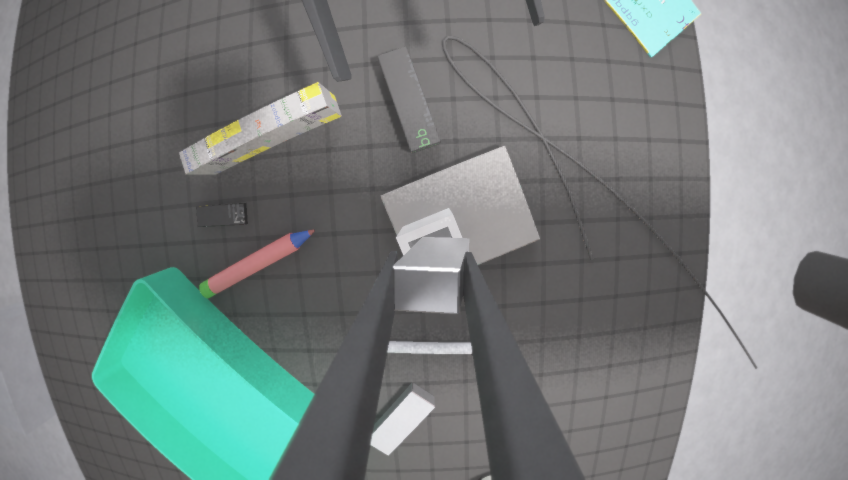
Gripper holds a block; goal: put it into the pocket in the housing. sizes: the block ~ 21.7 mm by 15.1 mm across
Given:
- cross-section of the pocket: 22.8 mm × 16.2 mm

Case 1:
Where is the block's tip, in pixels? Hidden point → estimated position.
[445, 253]

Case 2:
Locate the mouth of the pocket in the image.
[433, 248]

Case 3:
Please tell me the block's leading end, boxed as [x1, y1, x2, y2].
[424, 238, 467, 268]

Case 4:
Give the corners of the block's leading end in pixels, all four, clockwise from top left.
[424, 238], [467, 239], [467, 268], [424, 266]

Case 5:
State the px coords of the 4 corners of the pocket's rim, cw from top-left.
[407, 242], [447, 226], [459, 254], [419, 270]

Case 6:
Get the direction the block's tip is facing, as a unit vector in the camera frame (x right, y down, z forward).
[0.16, -0.16, 0.97]

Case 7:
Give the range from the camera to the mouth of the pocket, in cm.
21.5 cm

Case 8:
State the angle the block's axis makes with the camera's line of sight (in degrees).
12.9°

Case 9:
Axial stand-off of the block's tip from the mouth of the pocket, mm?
Can't tell exactly when looking along the axis: probably 10 to 32 mm. A side view would settle it.

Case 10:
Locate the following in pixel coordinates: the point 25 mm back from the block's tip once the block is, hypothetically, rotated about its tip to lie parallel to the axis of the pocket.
[447, 264]

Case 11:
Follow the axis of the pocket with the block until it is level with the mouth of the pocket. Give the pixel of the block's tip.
[444, 244]

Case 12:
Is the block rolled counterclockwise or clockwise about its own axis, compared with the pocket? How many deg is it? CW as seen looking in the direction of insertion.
clockwise, 22.7°

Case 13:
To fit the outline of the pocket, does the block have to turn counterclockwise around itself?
yes

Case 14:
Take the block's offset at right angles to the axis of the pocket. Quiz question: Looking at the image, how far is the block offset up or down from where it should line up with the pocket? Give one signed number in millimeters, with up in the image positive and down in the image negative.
+2 mm

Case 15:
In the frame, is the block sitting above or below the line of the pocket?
Above

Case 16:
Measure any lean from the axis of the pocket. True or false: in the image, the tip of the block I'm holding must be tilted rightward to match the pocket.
False

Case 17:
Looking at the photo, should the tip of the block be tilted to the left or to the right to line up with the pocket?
To the left.

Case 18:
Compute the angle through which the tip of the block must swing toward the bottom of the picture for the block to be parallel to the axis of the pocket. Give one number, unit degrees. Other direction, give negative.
1.4
